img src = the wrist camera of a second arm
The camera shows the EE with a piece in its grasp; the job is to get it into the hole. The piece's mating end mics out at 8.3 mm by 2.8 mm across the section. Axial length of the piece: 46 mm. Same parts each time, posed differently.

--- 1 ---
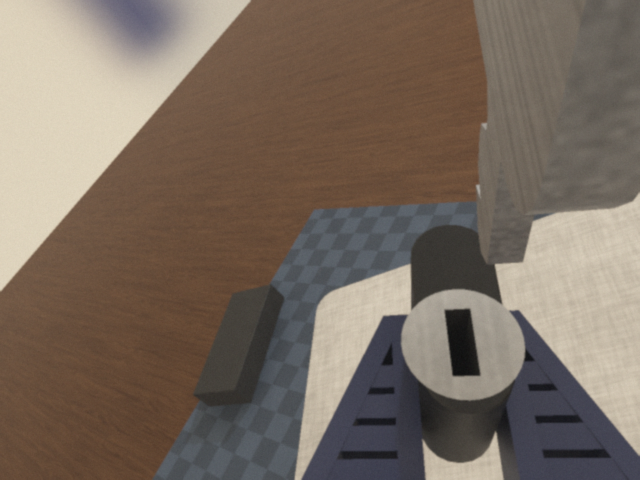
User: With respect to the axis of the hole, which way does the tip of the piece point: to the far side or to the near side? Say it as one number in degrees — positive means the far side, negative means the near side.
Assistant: 5

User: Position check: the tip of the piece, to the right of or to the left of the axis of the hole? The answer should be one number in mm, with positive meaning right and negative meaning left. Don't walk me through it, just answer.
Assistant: 1.5

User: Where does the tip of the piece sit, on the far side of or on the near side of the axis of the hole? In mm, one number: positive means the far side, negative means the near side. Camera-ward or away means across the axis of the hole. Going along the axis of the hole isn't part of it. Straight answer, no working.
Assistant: 0.9

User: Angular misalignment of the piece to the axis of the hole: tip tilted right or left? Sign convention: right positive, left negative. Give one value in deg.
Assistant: 2
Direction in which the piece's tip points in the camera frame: [0.19, 0.52, 0.83]

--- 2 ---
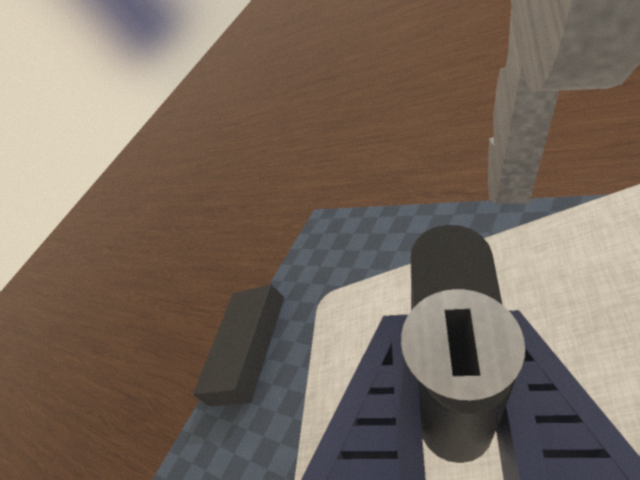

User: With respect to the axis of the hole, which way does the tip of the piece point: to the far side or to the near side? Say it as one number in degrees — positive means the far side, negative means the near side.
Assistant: 0

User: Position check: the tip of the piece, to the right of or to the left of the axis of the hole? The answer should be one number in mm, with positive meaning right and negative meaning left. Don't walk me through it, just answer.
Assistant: 1.5

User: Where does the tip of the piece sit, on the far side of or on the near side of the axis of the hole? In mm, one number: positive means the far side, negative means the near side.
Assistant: 7.1

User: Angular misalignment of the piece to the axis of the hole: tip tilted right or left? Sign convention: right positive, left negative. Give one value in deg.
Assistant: 0
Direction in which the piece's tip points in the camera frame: [0.14, 0.58, 0.80]

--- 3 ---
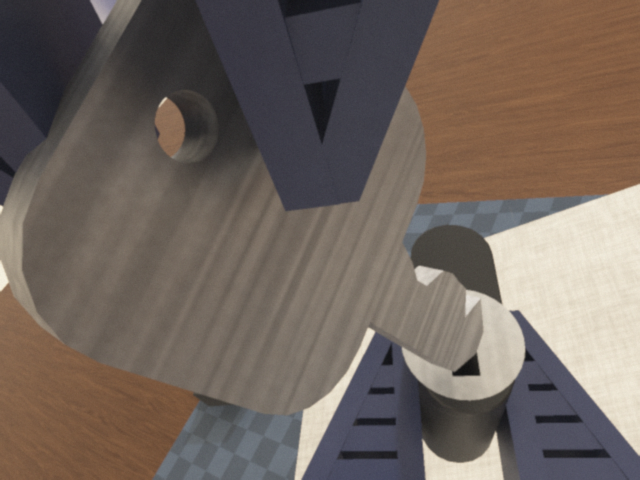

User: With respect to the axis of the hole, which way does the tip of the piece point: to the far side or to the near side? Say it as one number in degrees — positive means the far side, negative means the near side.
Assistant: 12

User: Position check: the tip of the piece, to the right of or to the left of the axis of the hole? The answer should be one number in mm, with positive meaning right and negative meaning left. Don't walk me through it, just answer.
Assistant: 0.7

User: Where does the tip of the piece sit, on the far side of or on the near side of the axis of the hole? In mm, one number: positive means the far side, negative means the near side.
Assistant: -2.3

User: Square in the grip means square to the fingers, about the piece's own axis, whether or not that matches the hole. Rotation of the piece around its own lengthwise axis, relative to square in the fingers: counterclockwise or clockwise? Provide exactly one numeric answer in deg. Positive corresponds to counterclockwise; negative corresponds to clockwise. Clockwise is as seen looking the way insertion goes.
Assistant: -29

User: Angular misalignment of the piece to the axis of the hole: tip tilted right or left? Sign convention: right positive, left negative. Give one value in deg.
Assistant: 27
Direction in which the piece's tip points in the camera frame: [0.61, 0.42, 0.67]
